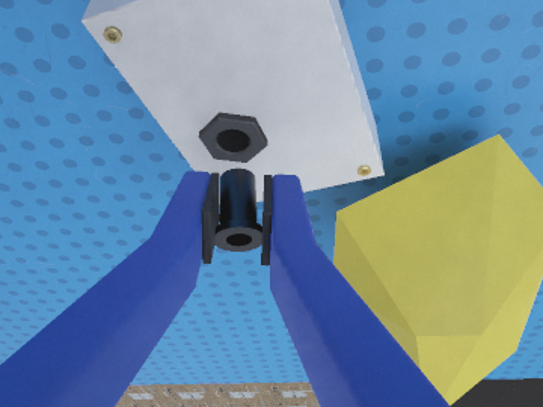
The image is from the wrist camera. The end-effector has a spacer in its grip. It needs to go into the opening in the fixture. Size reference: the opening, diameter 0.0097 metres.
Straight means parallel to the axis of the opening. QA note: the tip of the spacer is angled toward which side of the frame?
Left
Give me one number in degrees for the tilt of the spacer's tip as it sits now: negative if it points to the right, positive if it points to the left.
+5°
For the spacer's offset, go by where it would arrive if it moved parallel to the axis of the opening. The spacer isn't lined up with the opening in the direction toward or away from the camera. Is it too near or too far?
Too near
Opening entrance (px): [233, 142]
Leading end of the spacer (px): [237, 178]
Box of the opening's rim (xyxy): [216, 130, 249, 153]
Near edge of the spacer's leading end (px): [238, 168]
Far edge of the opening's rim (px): [232, 153]
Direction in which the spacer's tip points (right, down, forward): [-0.05, -0.80, 0.59]
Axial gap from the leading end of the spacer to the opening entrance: 19.8 mm
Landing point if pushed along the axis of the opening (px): [242, 124]
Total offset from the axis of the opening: 8.0 mm
